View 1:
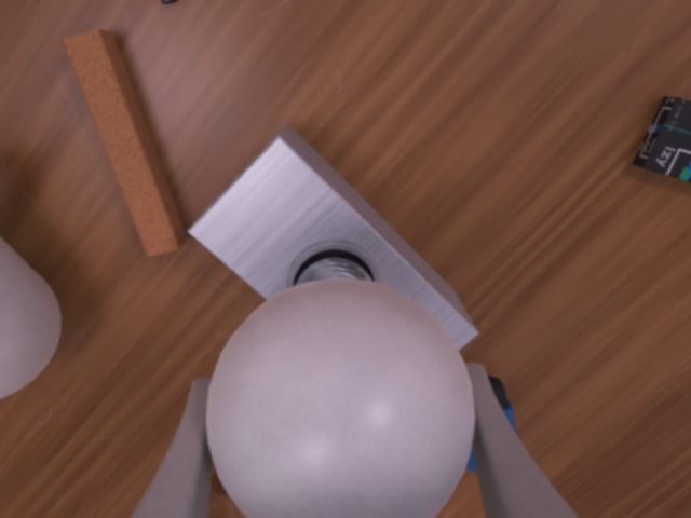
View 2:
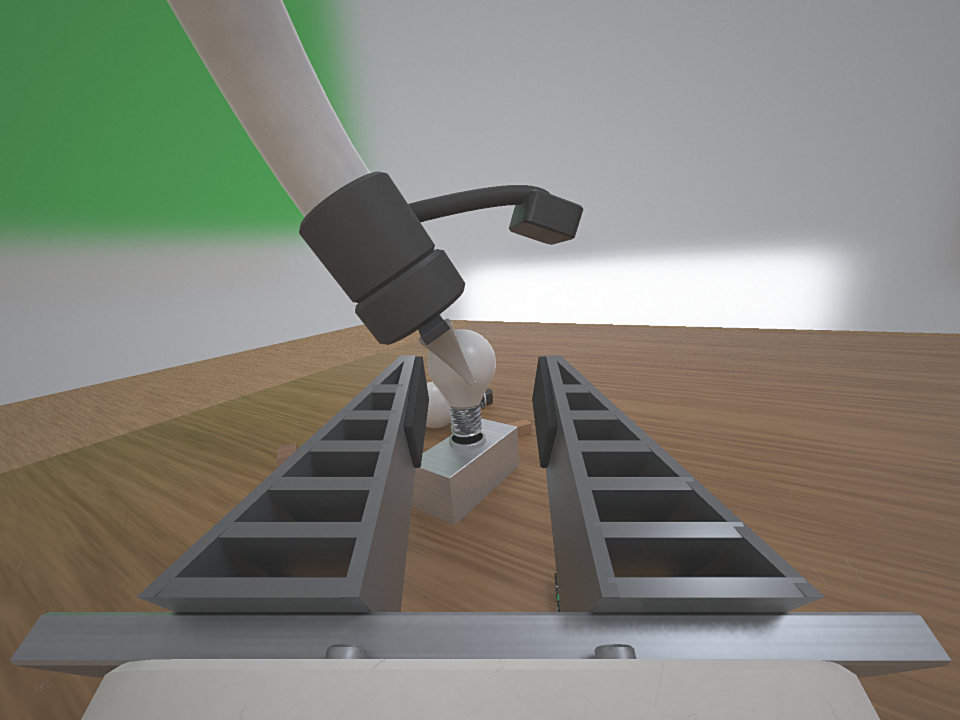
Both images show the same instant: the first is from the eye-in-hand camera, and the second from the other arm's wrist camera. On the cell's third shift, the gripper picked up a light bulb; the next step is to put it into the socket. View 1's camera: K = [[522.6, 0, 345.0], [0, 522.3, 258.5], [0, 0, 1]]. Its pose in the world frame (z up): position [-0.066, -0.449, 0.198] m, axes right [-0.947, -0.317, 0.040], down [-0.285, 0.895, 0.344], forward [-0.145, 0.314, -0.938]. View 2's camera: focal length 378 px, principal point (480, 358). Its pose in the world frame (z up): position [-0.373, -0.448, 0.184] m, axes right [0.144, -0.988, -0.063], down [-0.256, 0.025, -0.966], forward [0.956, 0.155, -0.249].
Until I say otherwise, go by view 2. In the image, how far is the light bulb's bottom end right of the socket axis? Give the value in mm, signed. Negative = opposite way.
0.0
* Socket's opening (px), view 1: (334, 288)
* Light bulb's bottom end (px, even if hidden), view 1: (334, 295)
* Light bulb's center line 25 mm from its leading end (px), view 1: (336, 332)
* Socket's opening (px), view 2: (467, 436)
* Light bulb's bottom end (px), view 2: (466, 431)
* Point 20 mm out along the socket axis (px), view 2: (465, 414)
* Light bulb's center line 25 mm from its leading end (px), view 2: (464, 402)
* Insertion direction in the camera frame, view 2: [0.06, 0.97, 0.25]
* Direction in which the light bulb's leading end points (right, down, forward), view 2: [0.06, 0.97, 0.25]
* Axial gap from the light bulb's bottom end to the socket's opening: 5.3 mm
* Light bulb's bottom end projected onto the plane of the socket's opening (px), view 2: (467, 436)
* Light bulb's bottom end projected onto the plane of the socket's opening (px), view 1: (334, 288)
